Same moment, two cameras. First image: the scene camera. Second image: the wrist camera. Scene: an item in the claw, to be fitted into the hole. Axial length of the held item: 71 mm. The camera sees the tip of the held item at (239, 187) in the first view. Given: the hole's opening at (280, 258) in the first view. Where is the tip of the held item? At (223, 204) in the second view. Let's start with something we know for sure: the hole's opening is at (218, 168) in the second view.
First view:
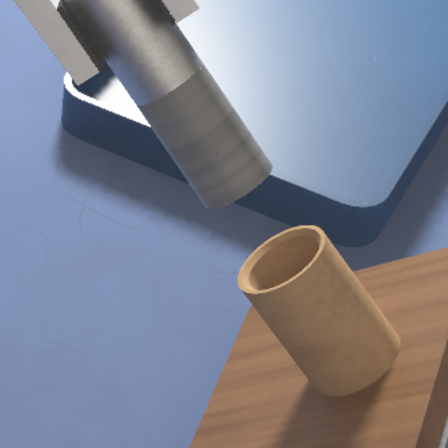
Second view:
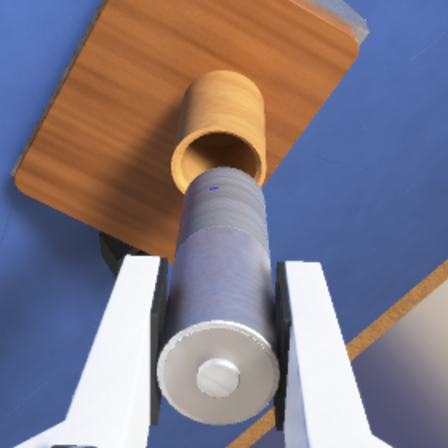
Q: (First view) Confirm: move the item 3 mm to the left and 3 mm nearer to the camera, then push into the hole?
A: Not yet. Tilt the item's rear end 9.4 degrees nearer to the camera, pivoting on its tip. Then make that move, and slide it straight in.
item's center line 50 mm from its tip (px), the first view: (135, 34)
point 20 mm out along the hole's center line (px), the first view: (240, 203)
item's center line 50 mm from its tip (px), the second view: (220, 311)
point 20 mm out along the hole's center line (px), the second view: (215, 208)
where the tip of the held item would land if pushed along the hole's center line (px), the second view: (226, 159)
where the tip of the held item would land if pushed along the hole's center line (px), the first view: (285, 249)
